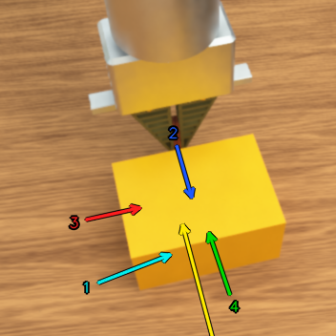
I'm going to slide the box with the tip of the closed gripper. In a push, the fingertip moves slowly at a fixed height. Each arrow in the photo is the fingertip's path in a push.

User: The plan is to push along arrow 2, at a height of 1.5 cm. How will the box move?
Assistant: It slides along with almost no turn.

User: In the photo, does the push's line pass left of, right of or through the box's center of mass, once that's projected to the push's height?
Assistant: Through it

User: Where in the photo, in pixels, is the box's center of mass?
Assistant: (197, 211)

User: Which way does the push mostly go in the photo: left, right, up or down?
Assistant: down

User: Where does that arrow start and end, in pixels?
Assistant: From (176, 146) to (191, 196)
